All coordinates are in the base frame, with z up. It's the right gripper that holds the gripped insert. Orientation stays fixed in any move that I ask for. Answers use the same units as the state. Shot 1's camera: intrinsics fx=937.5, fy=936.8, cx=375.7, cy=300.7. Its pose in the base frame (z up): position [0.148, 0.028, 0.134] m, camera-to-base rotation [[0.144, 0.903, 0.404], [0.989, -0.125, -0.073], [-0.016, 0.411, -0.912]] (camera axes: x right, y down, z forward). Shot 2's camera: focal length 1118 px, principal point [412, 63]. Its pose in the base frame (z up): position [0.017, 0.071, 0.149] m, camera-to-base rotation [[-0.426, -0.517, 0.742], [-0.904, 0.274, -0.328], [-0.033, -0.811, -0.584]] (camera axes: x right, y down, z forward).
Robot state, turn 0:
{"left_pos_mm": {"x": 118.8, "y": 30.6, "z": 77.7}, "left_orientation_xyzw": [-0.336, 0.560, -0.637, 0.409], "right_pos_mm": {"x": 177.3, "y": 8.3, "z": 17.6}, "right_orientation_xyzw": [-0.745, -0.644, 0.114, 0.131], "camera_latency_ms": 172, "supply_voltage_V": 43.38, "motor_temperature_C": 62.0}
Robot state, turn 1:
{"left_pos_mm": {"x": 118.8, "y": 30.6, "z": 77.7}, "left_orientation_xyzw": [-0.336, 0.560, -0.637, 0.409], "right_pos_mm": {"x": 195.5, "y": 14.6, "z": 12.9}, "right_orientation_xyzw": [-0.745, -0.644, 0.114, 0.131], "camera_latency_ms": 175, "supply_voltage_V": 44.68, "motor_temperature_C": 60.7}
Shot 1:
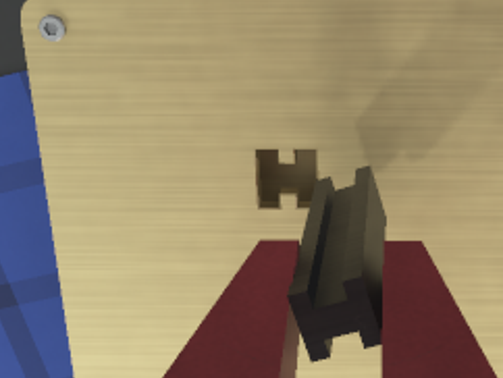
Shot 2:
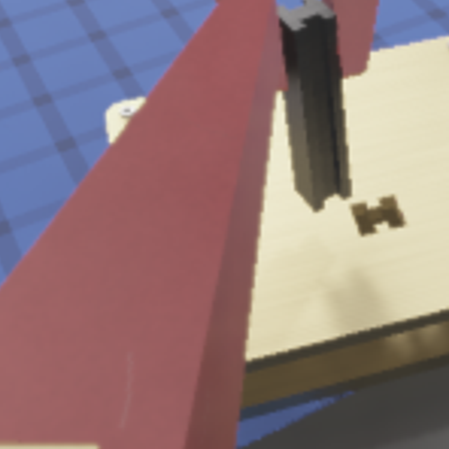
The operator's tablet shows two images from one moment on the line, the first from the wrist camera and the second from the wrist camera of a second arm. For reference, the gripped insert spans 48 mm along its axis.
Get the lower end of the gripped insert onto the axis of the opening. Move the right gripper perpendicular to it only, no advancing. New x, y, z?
{"x": 193.5, "y": 2.7, "z": 12.9}
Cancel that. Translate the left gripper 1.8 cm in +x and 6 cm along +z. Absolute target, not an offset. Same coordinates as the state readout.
{"x": 136.8, "y": 30.6, "z": 137.7}
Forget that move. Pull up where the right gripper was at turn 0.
{"x": 177.3, "y": 8.3, "z": 17.6}
